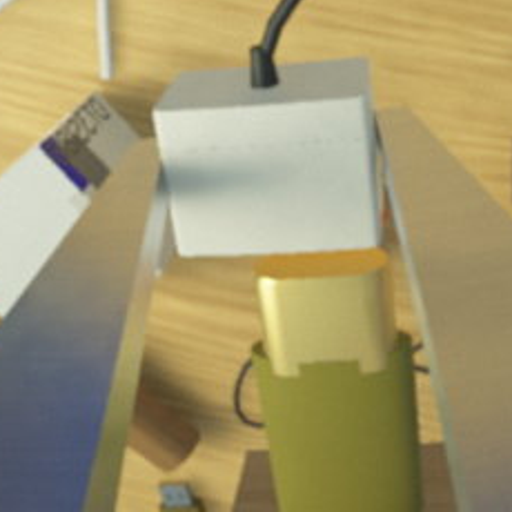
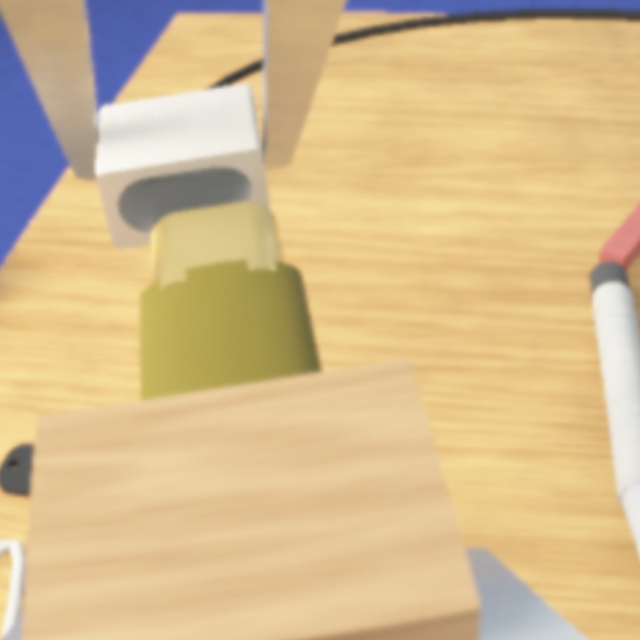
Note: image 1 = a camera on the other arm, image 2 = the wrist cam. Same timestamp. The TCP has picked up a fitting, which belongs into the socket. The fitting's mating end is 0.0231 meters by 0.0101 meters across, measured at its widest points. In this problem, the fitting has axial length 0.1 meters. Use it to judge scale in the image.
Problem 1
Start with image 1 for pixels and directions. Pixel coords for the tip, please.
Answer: (319, 262)
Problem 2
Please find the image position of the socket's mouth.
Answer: (284, 224)
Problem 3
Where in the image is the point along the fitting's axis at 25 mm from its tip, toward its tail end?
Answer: (334, 377)
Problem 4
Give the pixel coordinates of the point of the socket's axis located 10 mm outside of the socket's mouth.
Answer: (291, 275)
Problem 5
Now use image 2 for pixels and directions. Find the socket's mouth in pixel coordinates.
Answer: (185, 200)
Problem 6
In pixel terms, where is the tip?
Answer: (213, 228)
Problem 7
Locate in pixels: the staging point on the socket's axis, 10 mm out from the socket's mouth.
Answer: (187, 232)
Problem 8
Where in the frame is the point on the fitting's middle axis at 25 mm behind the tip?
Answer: (223, 316)
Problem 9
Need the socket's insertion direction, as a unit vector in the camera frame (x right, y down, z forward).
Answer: [-0.06, -0.61, 0.79]
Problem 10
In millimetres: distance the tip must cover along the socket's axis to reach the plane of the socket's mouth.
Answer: 9 mm
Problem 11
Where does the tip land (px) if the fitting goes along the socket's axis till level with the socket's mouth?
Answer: (211, 201)
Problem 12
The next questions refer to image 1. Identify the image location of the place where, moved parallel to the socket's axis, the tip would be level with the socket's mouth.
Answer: (314, 219)
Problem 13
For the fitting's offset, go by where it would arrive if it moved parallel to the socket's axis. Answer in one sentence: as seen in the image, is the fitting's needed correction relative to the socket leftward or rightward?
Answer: Its needed correction is leftward.
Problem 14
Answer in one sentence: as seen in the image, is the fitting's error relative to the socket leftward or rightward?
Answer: Its error is rightward.
